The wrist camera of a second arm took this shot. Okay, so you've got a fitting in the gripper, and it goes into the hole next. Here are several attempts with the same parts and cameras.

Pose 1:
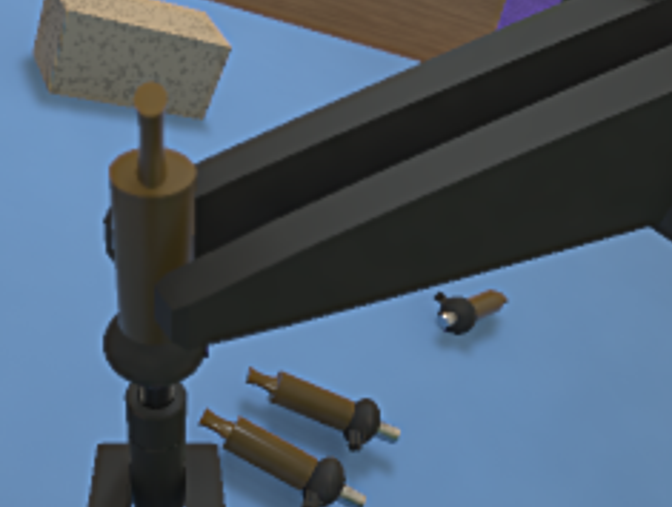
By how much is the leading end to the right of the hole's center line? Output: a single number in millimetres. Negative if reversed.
0.0
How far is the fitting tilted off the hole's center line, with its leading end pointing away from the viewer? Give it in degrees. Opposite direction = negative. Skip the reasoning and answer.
0
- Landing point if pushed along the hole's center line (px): x=156, y=394

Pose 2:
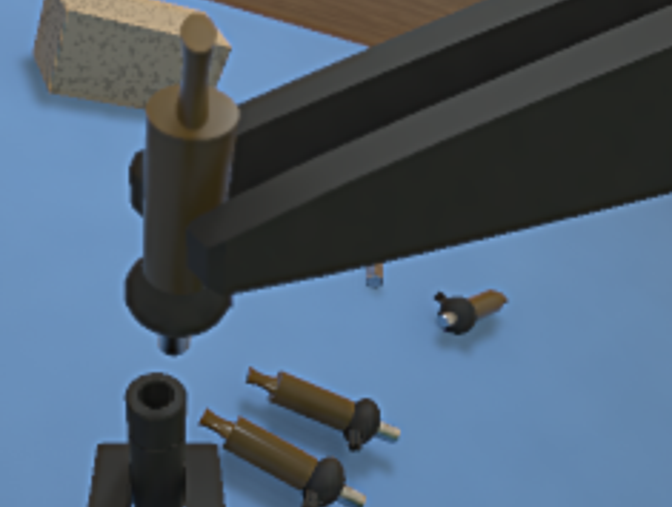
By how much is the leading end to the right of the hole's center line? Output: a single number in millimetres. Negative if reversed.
3.0
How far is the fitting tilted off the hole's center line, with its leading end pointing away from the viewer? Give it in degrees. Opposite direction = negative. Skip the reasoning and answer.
5
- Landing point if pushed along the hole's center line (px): x=173, y=375

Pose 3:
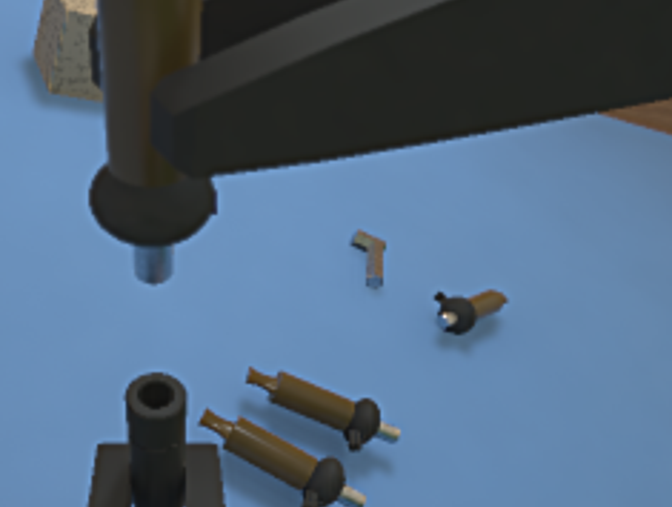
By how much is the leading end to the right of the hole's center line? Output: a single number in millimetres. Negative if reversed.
0.0
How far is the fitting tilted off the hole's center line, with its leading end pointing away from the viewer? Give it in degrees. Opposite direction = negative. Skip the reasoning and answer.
0
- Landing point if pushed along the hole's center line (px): x=155, y=394

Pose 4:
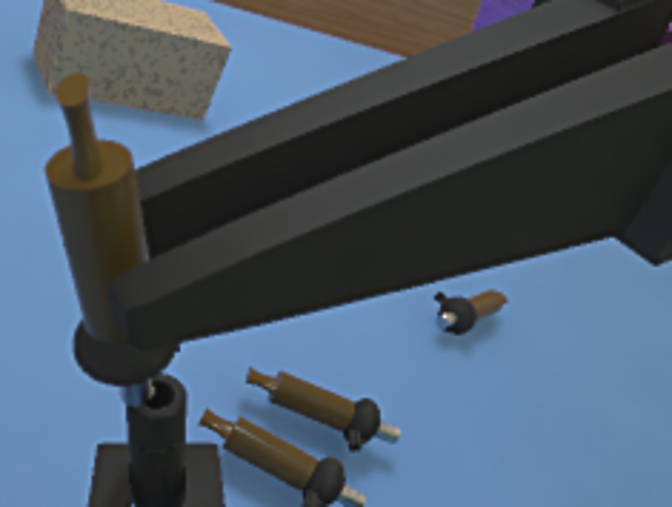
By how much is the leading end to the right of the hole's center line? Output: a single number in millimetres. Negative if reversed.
-3.3
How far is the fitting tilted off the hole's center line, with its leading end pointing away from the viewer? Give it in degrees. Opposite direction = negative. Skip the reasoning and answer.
-1
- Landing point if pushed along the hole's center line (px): x=136, y=401

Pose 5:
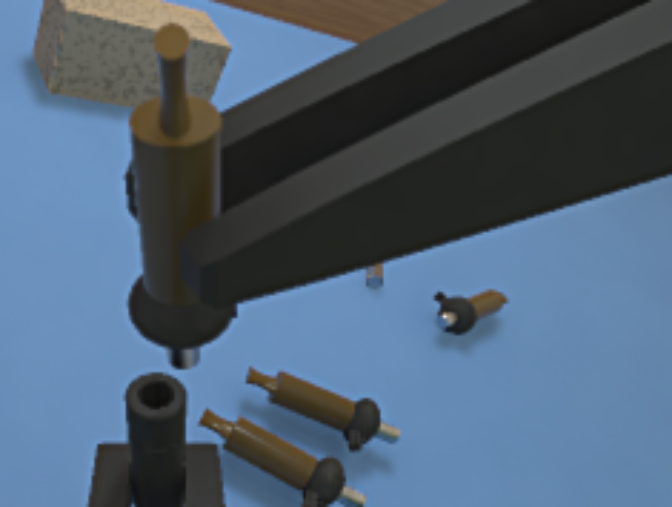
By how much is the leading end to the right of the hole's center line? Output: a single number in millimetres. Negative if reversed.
4.6
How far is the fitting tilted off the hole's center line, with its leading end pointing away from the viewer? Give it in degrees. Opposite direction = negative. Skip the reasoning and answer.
2
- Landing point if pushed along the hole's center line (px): x=183, y=384

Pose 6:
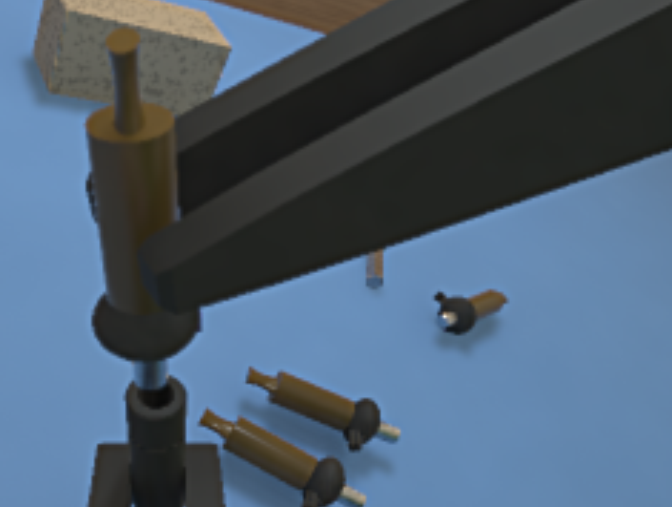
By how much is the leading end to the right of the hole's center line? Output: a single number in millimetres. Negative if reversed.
-0.8
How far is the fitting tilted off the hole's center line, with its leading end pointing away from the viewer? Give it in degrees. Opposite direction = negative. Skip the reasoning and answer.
-5
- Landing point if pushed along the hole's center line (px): x=151, y=400

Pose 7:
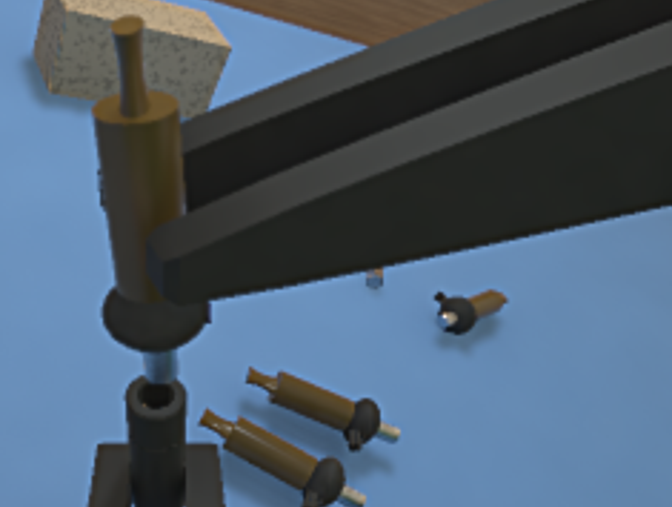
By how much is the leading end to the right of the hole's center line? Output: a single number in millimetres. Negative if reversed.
1.0
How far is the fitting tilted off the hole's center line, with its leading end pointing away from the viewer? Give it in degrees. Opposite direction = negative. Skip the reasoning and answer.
-8
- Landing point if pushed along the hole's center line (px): x=162, y=397

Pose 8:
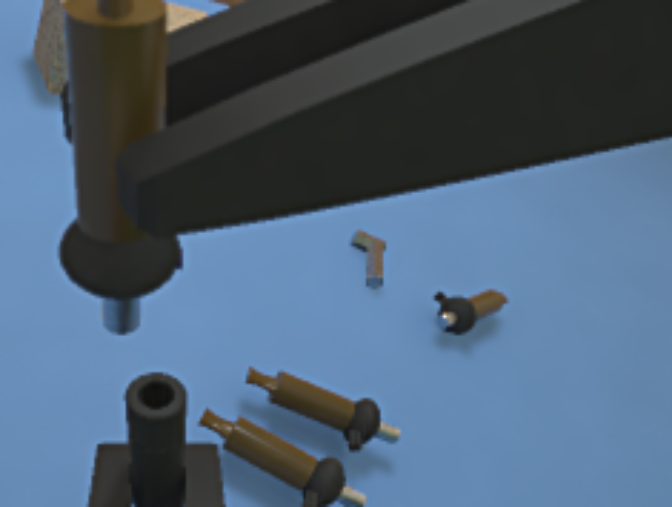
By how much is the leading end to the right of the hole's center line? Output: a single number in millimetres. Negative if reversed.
-4.9
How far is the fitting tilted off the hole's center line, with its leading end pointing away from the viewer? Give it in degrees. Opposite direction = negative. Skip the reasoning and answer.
-4
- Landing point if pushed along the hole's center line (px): x=127, y=407
